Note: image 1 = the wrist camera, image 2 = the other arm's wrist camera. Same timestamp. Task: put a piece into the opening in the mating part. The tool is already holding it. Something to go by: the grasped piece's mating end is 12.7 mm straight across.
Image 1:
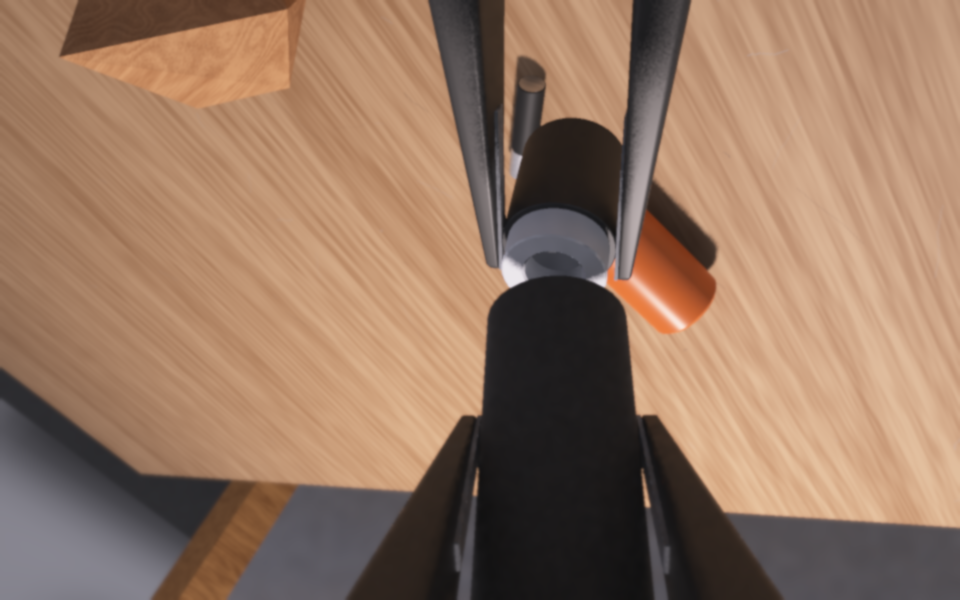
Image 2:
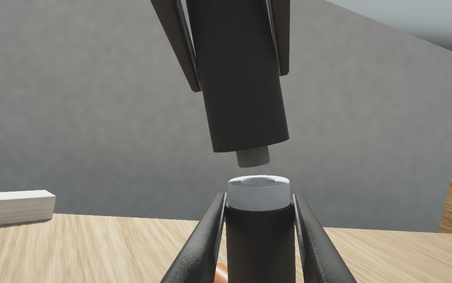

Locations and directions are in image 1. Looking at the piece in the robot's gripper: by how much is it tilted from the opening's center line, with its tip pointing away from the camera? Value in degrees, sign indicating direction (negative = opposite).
1

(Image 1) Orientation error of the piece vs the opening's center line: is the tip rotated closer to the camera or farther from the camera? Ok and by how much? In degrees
1 deg farther
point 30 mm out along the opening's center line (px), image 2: [256, 104]
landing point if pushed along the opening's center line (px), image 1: [559, 276]
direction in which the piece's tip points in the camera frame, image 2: [0.18, 0.98, 0.07]
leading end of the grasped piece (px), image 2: [254, 164]
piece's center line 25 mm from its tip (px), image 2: [243, 101]
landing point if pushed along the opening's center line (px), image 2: [254, 180]
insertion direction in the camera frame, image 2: [0.04, 1.00, 0.08]

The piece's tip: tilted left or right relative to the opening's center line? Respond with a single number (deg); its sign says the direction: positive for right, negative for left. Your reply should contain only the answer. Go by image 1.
-8

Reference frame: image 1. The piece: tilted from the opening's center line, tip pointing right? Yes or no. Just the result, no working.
no
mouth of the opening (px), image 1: [553, 274]
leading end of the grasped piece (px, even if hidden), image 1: [555, 297]

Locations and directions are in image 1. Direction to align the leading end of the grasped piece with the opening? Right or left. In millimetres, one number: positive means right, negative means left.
-1

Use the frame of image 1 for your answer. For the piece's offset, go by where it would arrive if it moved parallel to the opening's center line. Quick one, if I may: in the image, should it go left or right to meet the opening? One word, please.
left
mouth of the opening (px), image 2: [258, 180]
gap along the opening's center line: 6 mm
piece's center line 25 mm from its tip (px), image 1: [557, 387]
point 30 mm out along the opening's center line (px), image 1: [534, 378]

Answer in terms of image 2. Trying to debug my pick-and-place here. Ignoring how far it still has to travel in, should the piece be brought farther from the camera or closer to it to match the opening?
Closer
